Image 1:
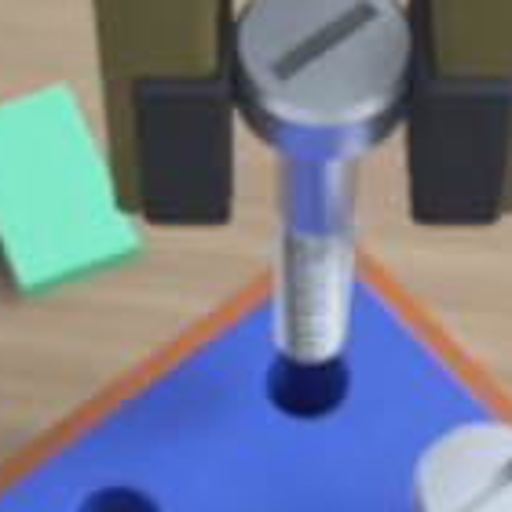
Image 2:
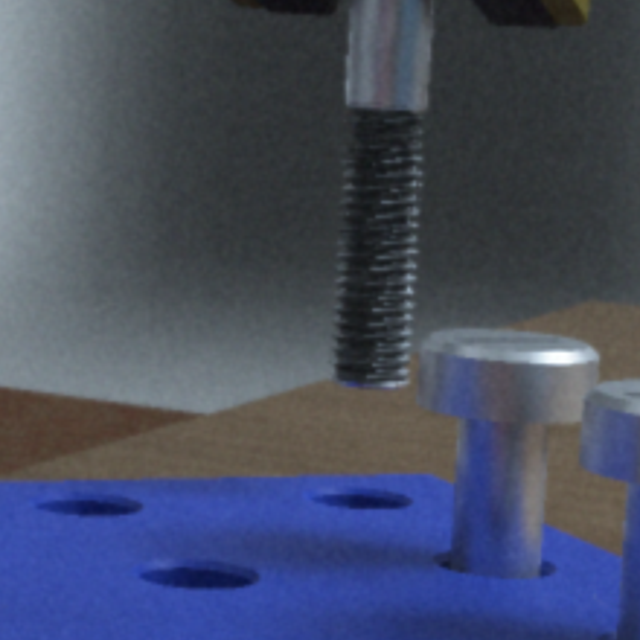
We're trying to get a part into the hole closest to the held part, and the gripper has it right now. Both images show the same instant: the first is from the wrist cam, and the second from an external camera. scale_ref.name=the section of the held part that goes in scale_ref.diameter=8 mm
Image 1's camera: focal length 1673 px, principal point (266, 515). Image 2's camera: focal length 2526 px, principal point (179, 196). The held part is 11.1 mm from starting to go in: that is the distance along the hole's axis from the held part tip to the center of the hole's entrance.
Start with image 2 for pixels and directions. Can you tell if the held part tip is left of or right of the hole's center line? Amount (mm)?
0 mm

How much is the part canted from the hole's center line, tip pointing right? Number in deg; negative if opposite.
0

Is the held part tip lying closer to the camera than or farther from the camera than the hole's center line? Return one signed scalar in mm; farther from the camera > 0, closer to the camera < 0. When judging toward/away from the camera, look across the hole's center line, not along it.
0

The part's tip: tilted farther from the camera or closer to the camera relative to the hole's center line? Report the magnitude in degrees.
0°
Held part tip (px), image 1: (309, 331)
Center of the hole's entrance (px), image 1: (305, 379)
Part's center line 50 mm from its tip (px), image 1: (323, 47)
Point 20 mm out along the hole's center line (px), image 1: (309, 297)
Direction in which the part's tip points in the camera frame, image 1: [0.00, 0.36, 0.93]
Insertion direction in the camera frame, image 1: [0.00, 0.35, 0.94]
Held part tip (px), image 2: (368, 383)
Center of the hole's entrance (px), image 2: (358, 498)
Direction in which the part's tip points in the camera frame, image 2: [-0.06, 1.00, 0.07]
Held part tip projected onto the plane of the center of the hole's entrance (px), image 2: (361, 497)
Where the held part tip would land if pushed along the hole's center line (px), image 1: (306, 375)
